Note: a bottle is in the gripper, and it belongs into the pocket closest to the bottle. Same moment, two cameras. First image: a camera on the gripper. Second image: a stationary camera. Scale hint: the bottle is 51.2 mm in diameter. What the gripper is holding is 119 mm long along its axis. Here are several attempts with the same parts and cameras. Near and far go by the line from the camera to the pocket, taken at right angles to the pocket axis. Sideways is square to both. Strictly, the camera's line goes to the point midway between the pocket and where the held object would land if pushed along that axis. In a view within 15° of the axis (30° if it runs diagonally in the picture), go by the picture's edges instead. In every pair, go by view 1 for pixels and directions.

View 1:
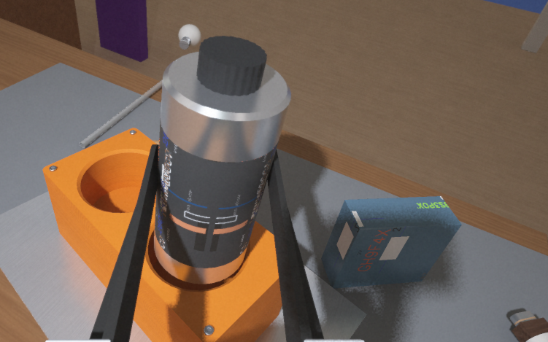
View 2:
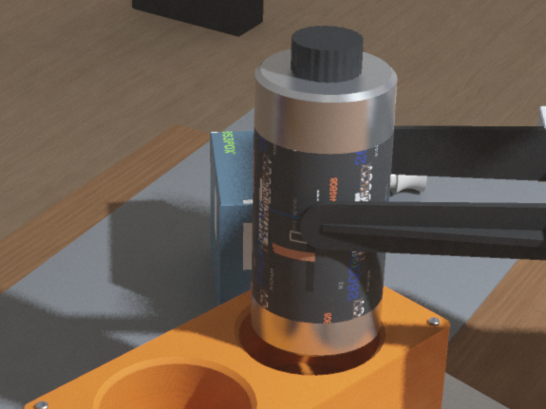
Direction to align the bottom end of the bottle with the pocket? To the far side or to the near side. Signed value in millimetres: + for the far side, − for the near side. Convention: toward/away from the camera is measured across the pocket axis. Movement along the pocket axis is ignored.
2.2
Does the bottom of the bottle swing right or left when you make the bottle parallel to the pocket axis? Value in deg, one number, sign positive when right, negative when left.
3.2
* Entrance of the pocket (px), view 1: (198, 243)
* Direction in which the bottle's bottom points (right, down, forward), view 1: [-0.16, 0.77, 0.61]
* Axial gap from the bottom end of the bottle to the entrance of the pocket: 2.0 mm

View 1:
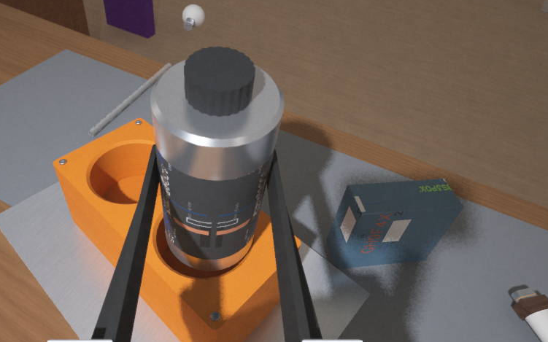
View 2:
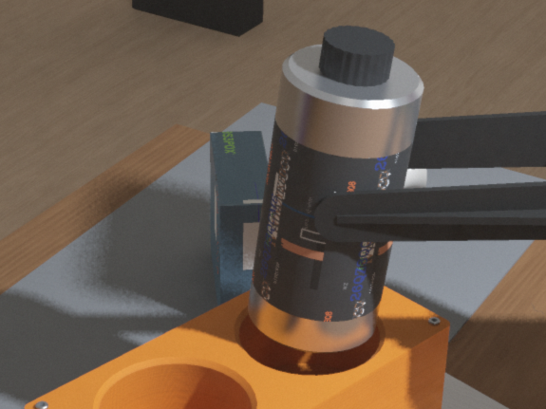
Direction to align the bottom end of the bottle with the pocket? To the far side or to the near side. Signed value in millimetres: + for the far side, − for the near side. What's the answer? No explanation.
0.6
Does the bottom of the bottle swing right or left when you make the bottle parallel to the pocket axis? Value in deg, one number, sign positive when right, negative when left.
0.6
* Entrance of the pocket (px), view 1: (204, 232)
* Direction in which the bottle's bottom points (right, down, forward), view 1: [-0.08, 0.66, 0.75]
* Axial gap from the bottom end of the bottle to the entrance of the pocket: 3.3 mm

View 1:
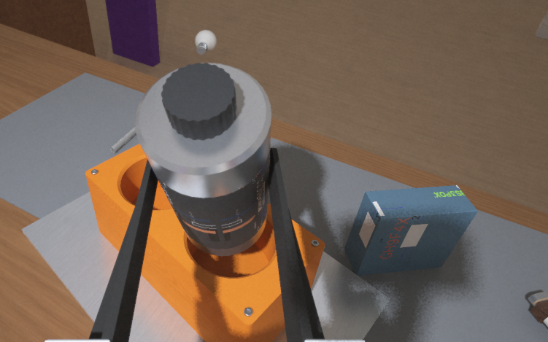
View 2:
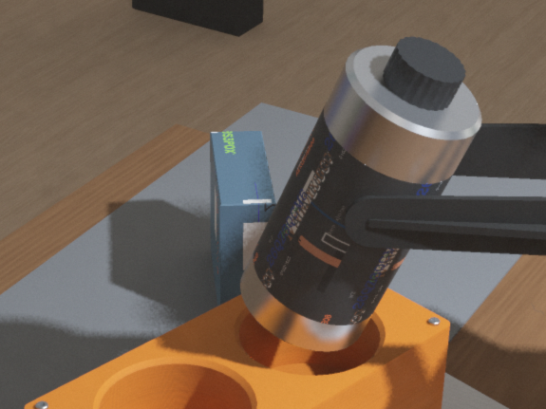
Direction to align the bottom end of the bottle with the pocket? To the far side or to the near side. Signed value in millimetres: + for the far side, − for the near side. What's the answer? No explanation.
-3.7
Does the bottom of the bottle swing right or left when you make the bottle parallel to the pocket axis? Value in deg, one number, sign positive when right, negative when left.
-5.2
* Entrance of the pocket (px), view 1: (232, 235)
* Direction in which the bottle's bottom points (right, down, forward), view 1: [0.05, 0.52, 0.85]
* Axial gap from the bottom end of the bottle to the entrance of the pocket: 14.7 mm

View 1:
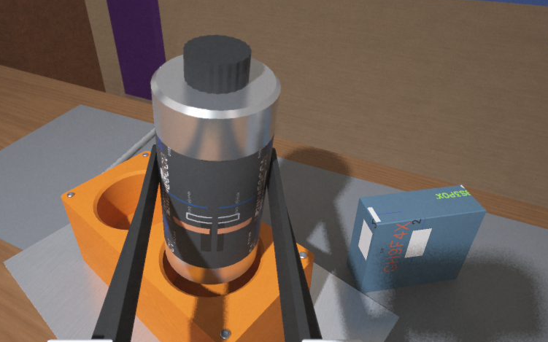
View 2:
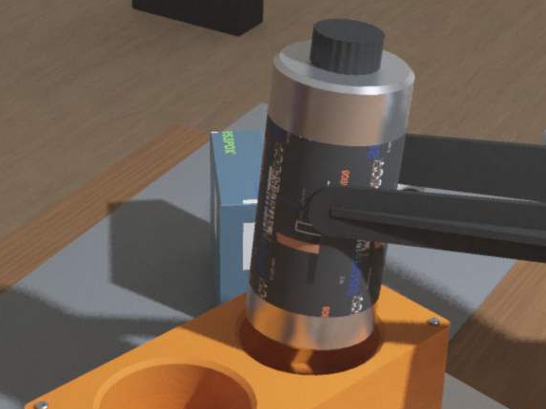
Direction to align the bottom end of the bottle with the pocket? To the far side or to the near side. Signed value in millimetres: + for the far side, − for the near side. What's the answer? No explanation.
-0.2
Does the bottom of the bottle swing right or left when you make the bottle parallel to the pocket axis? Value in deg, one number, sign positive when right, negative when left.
4.1
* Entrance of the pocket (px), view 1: (211, 251)
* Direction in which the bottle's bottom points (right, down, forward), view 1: [-0.06, 0.78, 0.62]
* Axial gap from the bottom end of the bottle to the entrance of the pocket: 4.9 mm

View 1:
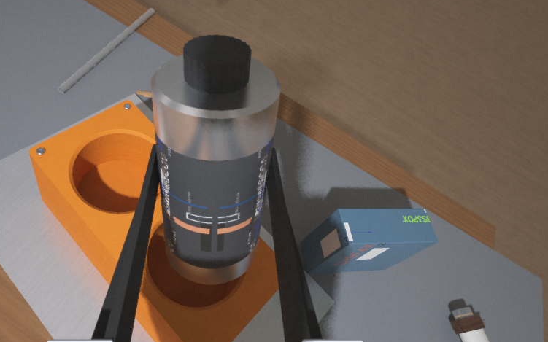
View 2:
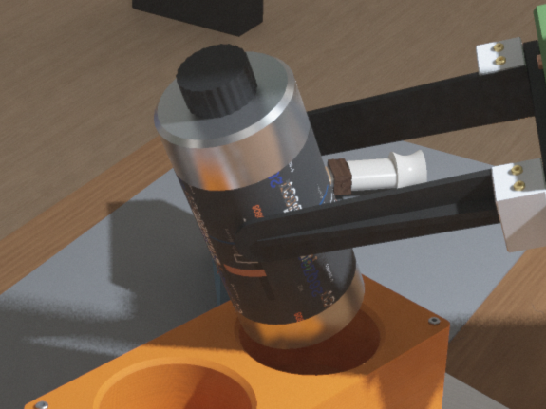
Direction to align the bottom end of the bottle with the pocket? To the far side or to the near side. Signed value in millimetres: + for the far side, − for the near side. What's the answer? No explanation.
-5.7
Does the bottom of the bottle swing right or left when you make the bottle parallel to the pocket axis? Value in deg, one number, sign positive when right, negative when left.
-18.3
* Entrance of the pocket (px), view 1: (197, 254)
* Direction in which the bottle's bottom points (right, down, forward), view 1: [-0.06, 0.78, 0.62]
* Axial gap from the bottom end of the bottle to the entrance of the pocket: 8.4 mm
